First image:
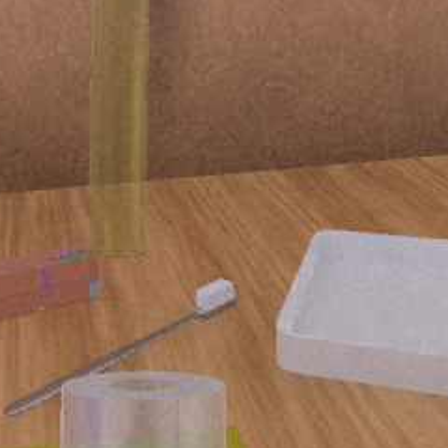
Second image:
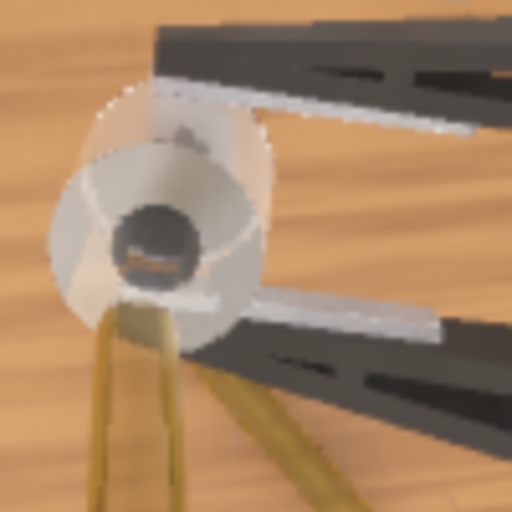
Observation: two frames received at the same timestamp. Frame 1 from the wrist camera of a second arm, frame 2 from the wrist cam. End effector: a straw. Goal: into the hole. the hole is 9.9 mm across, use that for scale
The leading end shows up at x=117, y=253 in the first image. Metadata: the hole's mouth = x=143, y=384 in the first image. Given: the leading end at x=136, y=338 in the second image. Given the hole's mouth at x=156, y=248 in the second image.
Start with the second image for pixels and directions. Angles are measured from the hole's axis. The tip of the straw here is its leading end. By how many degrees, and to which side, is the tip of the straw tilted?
5° to the left
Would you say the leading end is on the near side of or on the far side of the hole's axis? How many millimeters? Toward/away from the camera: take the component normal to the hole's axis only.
Far side, 3.7 mm
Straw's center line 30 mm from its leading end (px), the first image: x=119, y=50
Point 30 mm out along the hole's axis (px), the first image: x=142, y=174
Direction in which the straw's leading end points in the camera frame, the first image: [-0.01, 1.00, -0.07]
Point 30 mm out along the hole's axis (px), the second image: x=130, y=341
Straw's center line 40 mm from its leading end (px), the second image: x=137, y=497
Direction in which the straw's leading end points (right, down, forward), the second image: [0.01, -0.08, 1.00]
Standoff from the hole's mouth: 18.5 mm
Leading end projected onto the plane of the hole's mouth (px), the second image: x=151, y=281
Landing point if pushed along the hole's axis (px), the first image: x=117, y=384
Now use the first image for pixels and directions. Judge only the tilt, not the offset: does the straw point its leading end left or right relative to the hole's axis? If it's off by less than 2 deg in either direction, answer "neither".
neither
